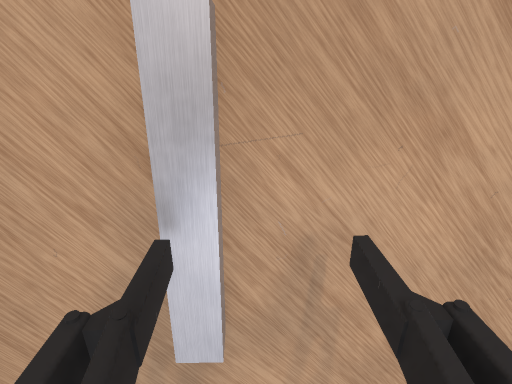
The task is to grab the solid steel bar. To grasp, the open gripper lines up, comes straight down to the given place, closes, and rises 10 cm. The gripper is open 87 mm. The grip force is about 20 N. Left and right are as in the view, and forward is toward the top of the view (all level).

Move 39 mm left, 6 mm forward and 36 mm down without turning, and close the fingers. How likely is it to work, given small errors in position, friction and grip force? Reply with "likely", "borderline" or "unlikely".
likely
